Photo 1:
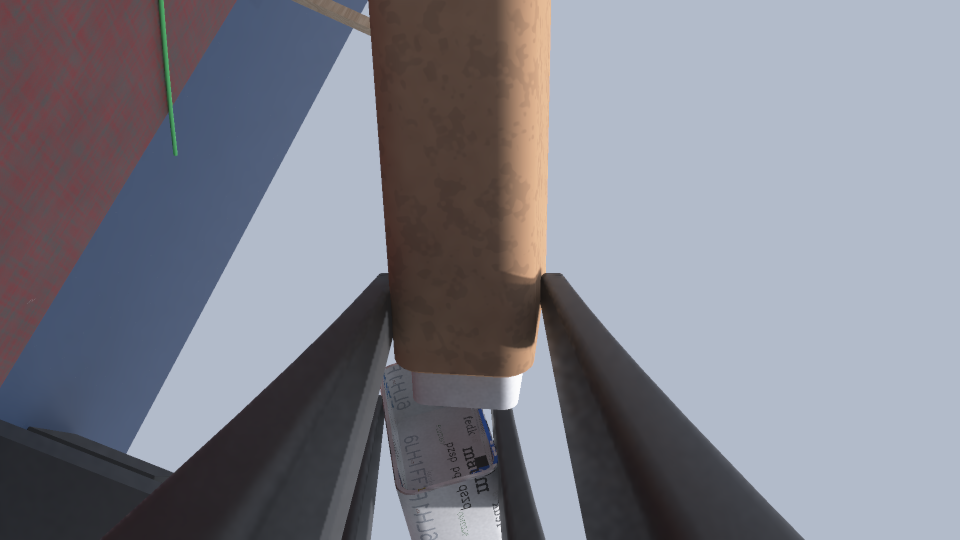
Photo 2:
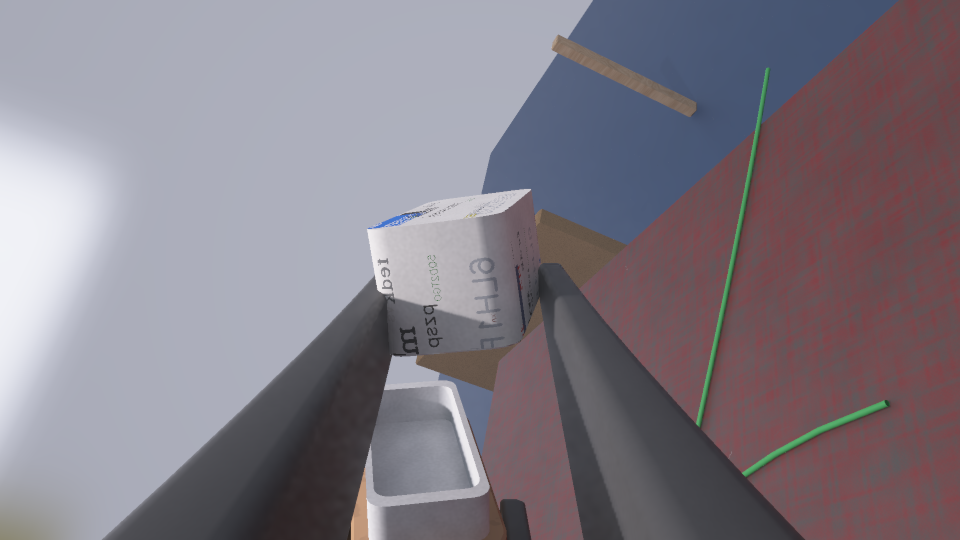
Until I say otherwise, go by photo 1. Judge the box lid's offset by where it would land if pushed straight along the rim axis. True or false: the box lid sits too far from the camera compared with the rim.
True
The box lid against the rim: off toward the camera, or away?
away
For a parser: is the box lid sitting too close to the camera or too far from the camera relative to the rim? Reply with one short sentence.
It is too far from the camera.
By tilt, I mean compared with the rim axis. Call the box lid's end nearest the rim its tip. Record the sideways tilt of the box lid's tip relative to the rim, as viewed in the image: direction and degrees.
Left, 8°
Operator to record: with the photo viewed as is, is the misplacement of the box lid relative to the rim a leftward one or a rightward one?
Leftward
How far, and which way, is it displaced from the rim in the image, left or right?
12.1 mm left
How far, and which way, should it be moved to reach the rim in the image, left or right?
12.1 mm right
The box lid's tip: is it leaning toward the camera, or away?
toward
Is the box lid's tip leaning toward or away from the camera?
It's leaning toward the camera.
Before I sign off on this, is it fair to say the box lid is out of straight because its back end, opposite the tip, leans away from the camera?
Yes
